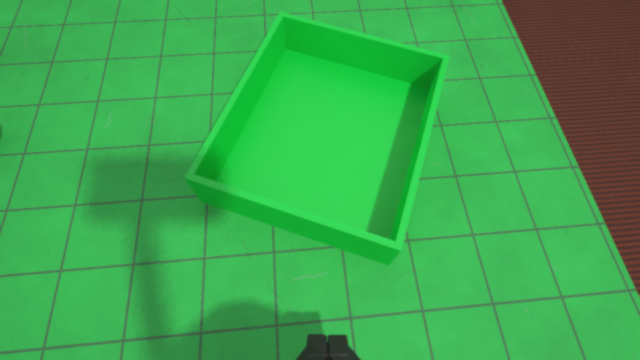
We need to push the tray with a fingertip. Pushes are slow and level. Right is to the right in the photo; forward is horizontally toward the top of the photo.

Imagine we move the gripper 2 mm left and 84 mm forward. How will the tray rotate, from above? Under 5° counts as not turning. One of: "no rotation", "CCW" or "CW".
no rotation

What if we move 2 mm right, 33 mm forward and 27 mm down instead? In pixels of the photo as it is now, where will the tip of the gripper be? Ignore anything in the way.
(327, 284)

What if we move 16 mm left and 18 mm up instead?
(291, 343)

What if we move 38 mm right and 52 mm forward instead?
(395, 240)

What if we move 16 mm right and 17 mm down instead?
(356, 346)

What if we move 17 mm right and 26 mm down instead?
(355, 346)

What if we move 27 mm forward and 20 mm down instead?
(325, 293)
